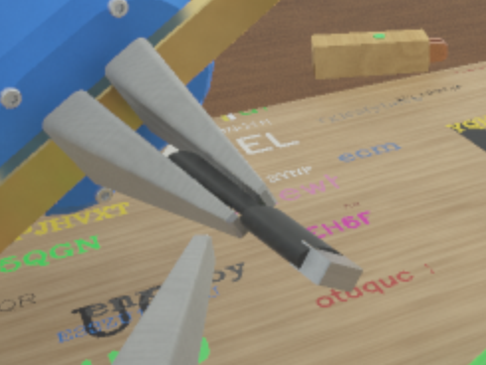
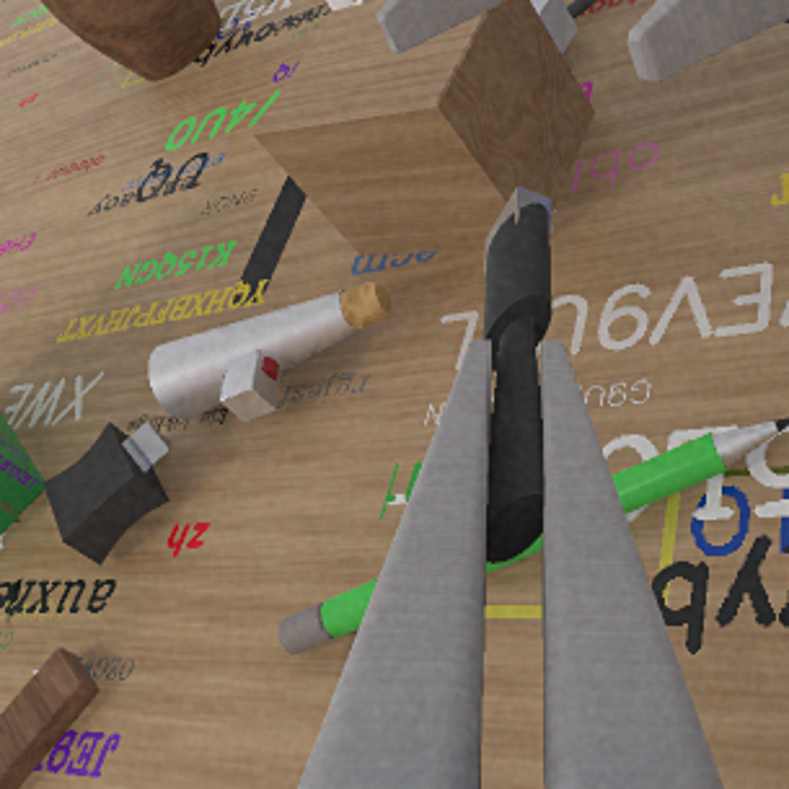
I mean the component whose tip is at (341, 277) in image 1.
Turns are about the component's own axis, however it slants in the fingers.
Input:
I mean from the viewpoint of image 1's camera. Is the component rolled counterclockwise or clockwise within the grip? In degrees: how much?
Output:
25 deg counterclockwise
